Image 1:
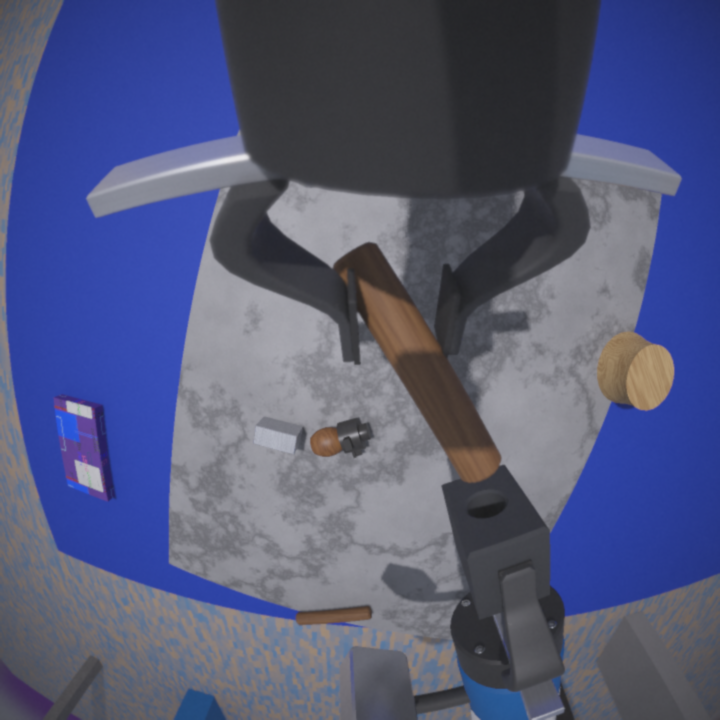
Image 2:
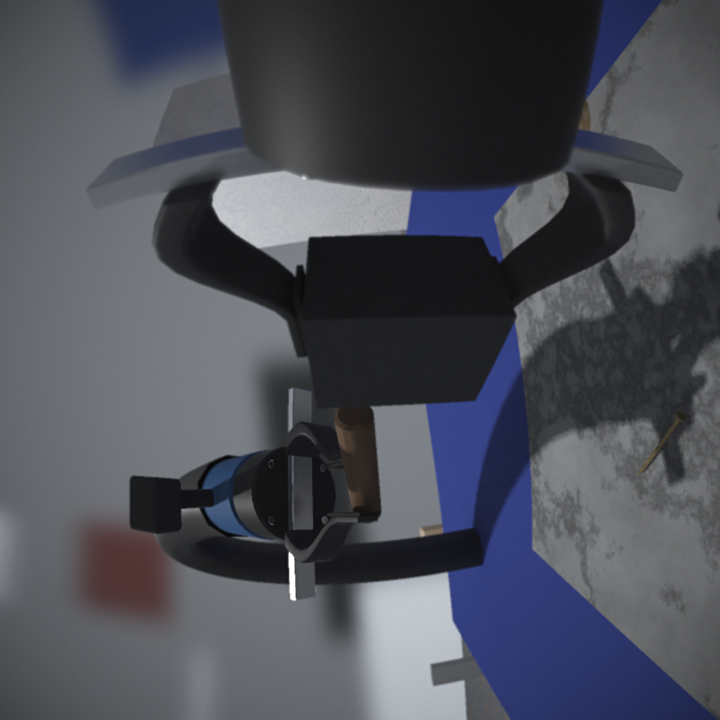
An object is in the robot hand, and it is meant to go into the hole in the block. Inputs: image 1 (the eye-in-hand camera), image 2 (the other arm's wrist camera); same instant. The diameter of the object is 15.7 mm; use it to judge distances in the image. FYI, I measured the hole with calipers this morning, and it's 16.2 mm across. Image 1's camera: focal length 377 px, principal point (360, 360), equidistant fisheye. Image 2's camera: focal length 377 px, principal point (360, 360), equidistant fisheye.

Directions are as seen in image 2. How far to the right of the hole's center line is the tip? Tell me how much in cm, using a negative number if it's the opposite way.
-1.37
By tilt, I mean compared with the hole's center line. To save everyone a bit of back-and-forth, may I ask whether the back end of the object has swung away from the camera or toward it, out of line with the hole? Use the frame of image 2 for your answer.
Toward
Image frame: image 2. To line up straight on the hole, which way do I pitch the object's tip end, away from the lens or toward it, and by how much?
Toward the lens, 15°
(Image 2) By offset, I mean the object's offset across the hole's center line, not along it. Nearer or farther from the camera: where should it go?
farther
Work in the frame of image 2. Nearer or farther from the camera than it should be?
nearer
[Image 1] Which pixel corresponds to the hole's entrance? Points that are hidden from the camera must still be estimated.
(485, 503)
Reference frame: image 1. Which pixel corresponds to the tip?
(482, 469)
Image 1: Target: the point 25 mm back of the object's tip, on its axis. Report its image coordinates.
(448, 411)
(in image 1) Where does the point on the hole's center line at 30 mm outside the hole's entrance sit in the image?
(474, 441)
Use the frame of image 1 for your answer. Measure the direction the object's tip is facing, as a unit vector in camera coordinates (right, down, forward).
[0.53, 0.84, 0.13]
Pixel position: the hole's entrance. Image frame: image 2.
(395, 369)
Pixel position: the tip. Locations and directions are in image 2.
(353, 413)
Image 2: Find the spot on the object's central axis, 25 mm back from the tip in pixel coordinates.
(358, 451)
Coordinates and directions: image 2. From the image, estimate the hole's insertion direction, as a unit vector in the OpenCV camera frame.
[0.01, -0.58, -0.81]
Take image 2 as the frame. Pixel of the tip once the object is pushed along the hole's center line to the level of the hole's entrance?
(353, 375)
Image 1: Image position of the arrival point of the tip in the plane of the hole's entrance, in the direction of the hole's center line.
(492, 525)
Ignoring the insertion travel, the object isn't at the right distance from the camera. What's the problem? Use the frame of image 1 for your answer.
It's too close to the camera.
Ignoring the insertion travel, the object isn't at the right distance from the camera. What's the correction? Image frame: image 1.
Move it farther from the camera.
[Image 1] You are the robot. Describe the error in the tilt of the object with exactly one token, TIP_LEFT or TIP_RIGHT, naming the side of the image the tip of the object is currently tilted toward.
TIP_RIGHT
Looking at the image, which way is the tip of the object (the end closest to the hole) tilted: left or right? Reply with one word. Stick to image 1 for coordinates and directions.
right
